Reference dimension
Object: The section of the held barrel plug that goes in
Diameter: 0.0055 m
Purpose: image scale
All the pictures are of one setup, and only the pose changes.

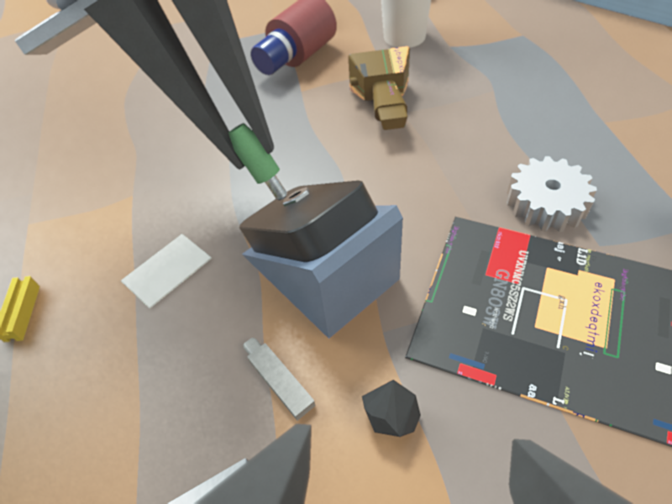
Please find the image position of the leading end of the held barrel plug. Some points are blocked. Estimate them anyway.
(282, 197)
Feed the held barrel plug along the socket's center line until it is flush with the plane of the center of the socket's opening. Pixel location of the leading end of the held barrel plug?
(284, 200)

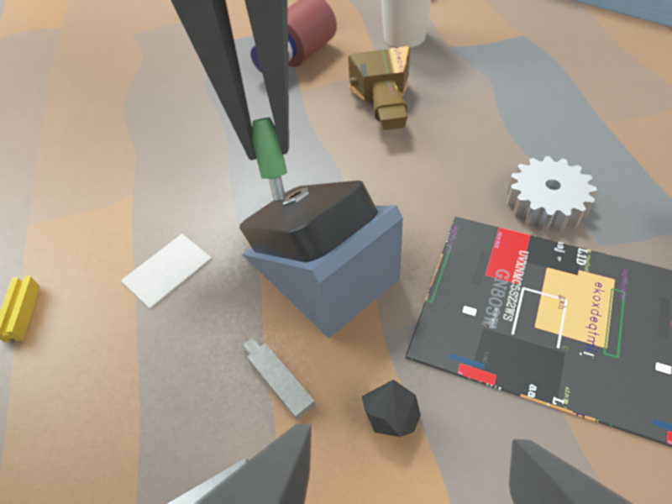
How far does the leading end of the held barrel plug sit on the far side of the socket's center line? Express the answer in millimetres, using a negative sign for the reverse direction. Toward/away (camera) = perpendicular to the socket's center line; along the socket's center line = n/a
1.7
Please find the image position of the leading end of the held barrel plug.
(279, 200)
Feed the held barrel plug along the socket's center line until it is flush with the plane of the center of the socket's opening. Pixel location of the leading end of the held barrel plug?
(281, 202)

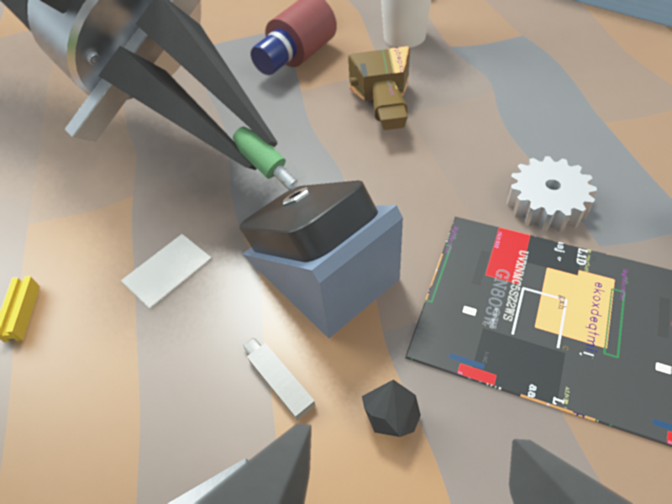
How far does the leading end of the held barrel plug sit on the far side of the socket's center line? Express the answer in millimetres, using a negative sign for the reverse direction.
-1.0
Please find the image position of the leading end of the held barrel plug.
(294, 186)
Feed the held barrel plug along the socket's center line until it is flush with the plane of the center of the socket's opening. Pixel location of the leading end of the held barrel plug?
(298, 193)

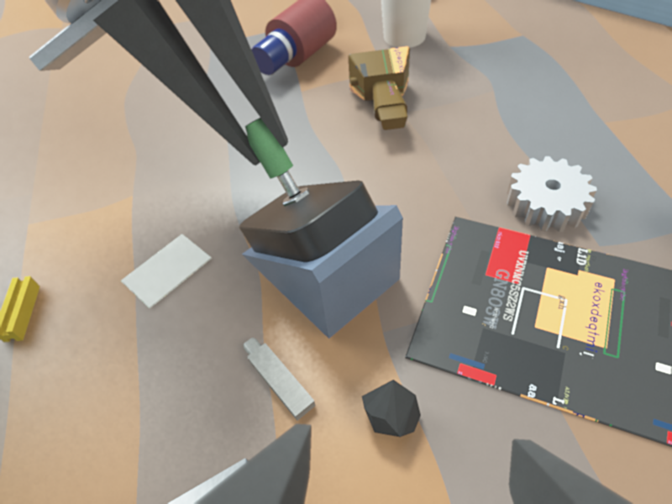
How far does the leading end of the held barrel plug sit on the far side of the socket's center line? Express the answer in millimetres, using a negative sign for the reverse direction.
-0.1
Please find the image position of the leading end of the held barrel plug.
(294, 194)
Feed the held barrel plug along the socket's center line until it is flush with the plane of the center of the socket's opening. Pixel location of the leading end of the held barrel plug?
(294, 195)

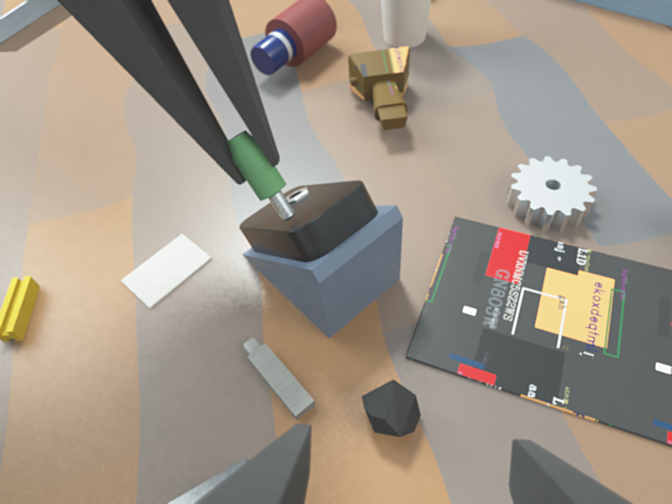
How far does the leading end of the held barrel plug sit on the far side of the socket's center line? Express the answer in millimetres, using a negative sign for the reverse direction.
-31.9
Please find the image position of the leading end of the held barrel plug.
(289, 217)
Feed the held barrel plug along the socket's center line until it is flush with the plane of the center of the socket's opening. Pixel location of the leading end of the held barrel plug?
(290, 218)

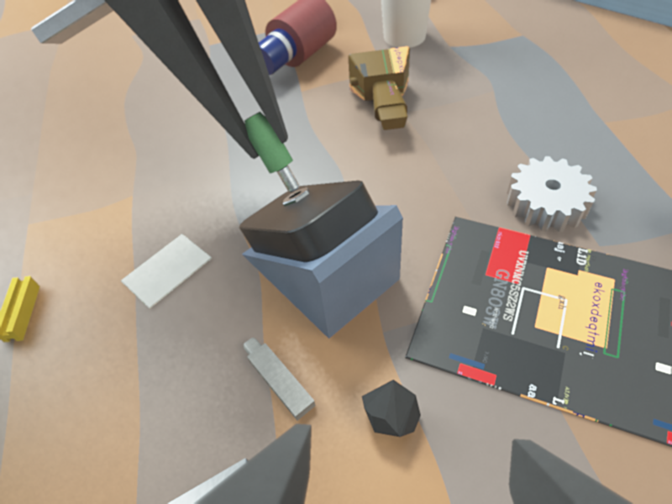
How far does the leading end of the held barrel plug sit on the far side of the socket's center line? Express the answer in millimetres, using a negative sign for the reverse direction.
-1.4
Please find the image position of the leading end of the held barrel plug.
(294, 189)
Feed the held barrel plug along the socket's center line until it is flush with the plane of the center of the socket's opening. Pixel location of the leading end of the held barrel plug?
(297, 194)

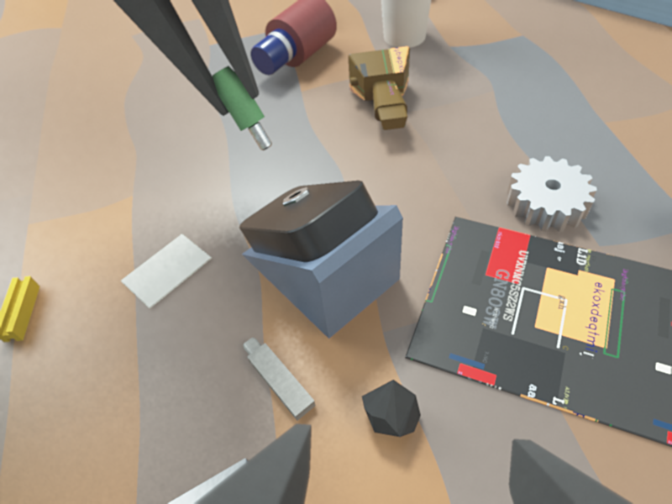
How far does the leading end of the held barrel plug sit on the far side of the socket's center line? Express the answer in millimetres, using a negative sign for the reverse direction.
-1.1
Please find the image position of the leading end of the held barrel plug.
(267, 148)
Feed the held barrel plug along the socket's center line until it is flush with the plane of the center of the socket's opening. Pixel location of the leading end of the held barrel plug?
(294, 195)

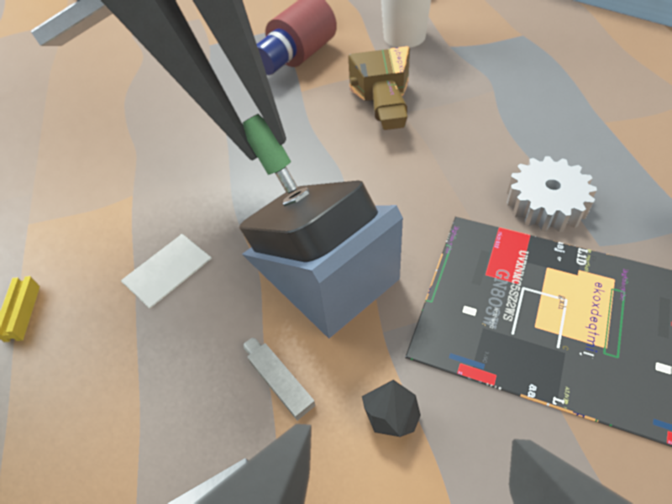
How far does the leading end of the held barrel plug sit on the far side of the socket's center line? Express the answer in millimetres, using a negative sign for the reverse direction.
0.0
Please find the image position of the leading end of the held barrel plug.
(292, 191)
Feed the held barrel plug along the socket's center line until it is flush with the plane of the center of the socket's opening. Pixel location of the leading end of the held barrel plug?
(295, 195)
